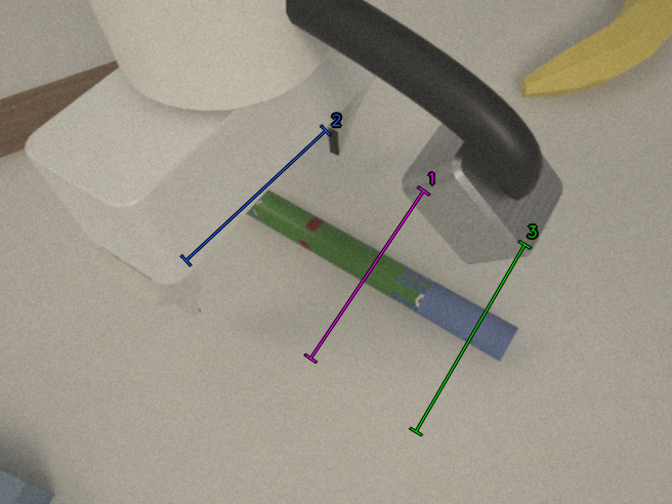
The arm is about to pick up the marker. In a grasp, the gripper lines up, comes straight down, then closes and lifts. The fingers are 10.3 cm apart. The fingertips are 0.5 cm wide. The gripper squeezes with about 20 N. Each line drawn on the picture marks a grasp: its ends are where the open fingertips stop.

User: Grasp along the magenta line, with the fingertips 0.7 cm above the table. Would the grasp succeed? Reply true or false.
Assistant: true
